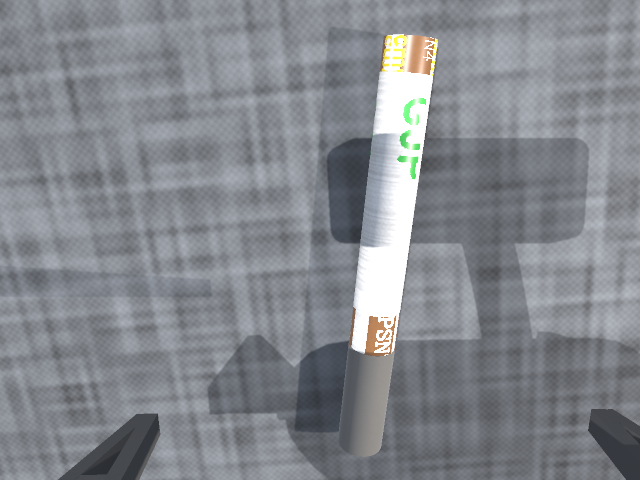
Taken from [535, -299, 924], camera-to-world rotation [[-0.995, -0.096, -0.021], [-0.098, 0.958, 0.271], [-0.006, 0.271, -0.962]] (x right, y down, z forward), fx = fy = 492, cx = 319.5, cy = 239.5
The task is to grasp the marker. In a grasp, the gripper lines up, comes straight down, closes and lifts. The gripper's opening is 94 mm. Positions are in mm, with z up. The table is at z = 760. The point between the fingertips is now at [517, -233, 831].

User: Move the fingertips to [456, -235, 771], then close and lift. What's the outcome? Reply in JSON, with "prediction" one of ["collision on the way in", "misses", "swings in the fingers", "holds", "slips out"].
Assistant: {"prediction": "collision on the way in"}

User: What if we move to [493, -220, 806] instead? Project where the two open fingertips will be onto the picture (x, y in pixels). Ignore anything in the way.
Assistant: [275, 414] and [615, 411]

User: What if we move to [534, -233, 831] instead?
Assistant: [81, 417] and [512, 412]

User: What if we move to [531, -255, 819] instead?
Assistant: [116, 303] and [525, 298]
